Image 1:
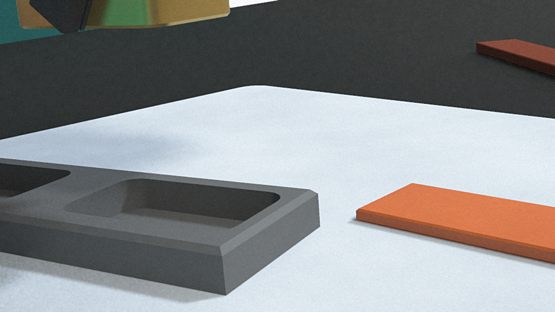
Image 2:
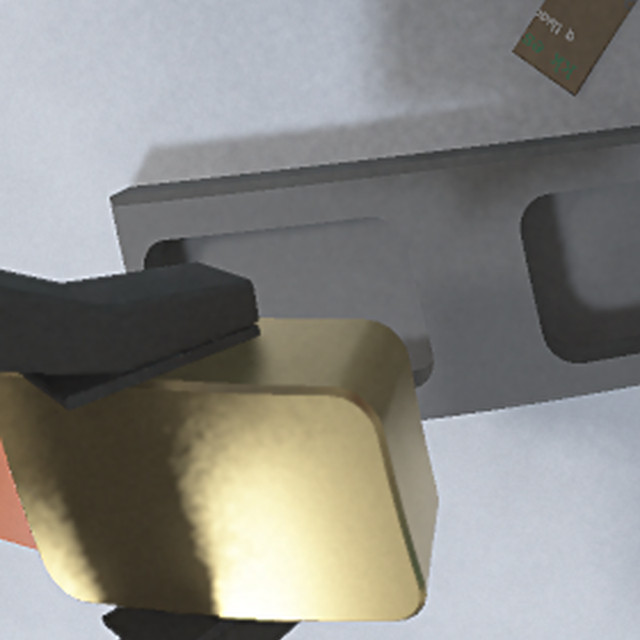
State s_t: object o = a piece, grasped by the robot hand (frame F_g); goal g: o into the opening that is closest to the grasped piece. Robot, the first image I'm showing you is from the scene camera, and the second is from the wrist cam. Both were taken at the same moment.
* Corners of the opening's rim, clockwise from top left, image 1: (53, 209), (130, 176), (289, 193), (223, 234)
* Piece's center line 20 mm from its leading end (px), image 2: (199, 493)

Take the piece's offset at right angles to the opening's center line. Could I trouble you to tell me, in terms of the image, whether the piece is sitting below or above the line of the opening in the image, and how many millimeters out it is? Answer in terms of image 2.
Above, 1.8 mm
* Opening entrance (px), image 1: (170, 201)

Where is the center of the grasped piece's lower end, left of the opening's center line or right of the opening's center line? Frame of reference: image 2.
Right
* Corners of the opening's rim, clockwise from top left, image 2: (136, 242), (400, 213), (442, 385), (184, 413)
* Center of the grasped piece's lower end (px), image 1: (122, 22)

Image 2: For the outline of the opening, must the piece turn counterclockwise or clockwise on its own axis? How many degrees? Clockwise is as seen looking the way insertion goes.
Counterclockwise, 6 deg
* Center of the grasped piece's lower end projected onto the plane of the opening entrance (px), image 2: (318, 308)
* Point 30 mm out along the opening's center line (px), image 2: (236, 379)
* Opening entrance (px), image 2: (282, 318)
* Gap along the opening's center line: 51.0 mm
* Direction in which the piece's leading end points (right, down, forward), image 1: [0.08, 0.96, 0.26]
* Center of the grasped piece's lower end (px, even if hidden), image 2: (241, 424)
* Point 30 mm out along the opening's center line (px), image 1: (158, 98)
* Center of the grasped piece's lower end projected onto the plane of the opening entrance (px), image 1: (145, 200)
